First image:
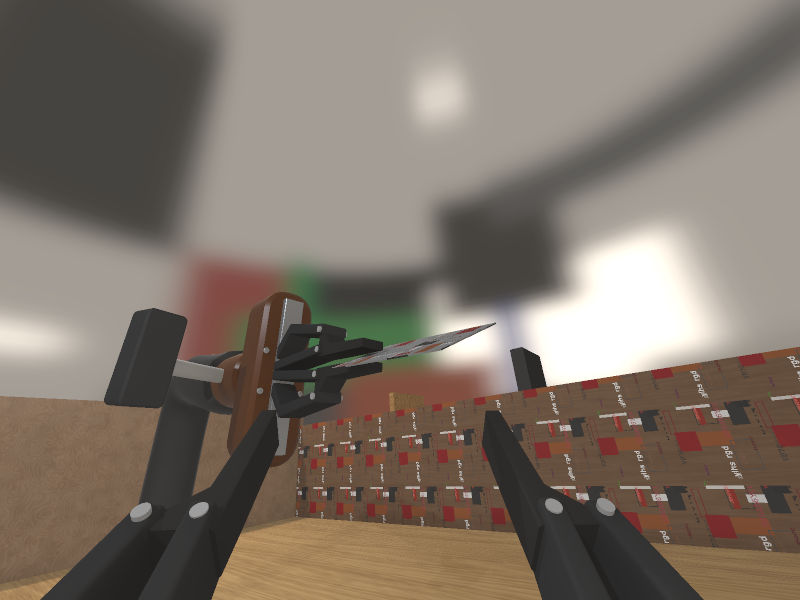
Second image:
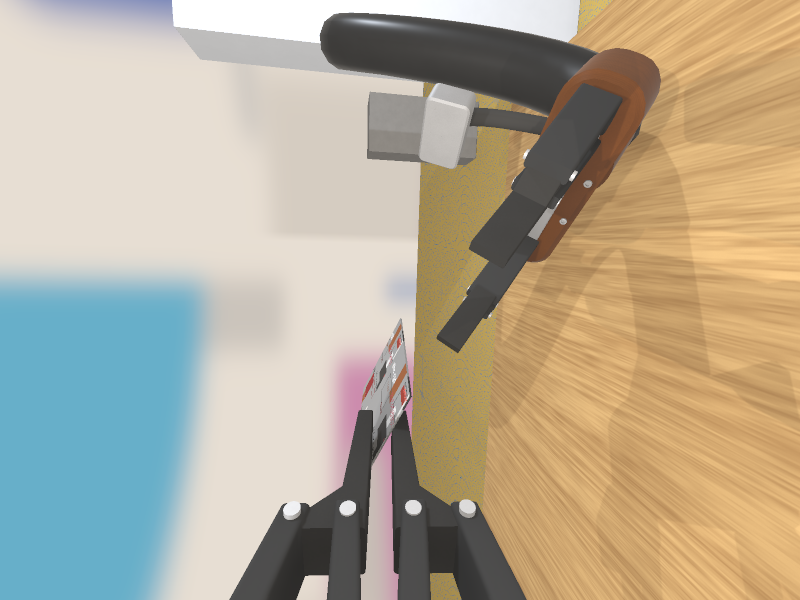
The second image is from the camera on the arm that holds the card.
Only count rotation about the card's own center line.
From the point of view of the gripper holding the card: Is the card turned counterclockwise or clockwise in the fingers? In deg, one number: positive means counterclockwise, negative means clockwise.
-25
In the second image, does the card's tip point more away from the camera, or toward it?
Away
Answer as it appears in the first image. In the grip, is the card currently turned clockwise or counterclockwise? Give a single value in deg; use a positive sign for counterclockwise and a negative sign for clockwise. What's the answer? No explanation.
25
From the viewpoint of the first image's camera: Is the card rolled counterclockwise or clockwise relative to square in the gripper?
Counterclockwise
